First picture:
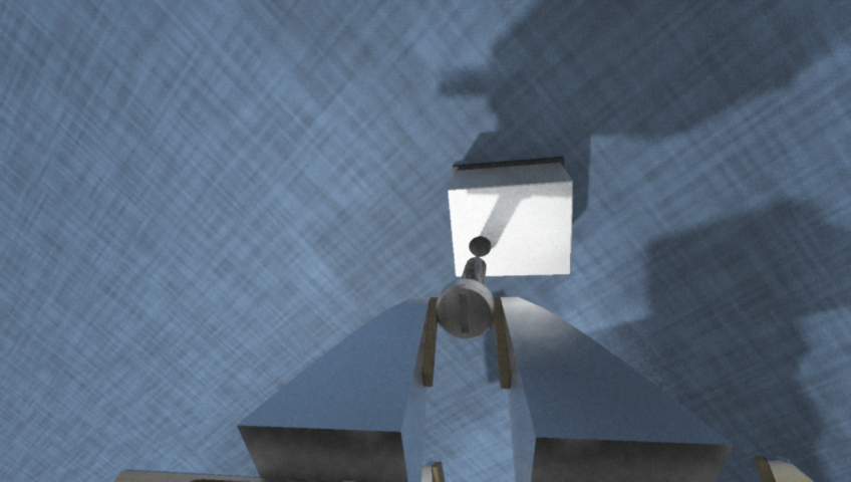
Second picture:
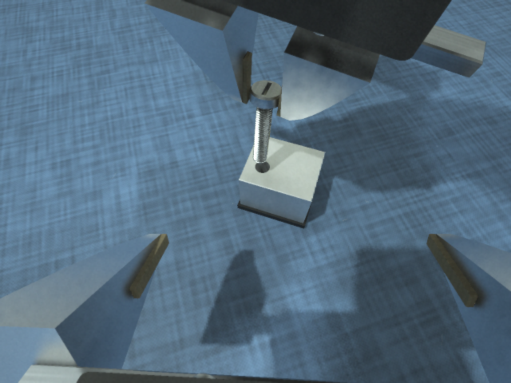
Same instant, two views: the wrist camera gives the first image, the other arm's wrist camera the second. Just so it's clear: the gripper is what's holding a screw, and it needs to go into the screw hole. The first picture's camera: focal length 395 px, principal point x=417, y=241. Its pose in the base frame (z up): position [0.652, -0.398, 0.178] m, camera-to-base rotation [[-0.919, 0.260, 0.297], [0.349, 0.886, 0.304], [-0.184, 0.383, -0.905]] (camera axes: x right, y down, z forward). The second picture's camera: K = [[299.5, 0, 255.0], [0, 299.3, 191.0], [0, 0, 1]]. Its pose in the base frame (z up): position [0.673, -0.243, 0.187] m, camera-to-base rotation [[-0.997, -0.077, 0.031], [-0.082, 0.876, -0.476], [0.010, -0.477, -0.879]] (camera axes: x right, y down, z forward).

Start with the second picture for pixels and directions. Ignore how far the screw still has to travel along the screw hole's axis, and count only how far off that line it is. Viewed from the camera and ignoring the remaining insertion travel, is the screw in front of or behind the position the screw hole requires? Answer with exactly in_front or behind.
in_front
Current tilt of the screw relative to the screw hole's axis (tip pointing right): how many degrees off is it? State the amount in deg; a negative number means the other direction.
-2
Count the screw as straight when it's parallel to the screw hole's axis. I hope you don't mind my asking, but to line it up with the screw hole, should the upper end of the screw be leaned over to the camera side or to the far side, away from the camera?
Camera side
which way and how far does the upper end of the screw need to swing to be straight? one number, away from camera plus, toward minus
-10°
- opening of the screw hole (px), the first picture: x=479, y=246
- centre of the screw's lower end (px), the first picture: x=475, y=266
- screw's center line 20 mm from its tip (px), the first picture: x=471, y=284
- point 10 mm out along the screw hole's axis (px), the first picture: x=478, y=257
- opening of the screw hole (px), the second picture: x=262, y=166
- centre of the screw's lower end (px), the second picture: x=259, y=158
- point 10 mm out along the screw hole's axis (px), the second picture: x=263, y=157
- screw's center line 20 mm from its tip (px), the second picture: x=262, y=130
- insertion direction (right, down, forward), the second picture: [-0.01, 0.48, 0.88]
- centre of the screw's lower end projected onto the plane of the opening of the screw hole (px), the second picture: x=259, y=169
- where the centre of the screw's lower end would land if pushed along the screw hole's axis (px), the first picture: x=477, y=253
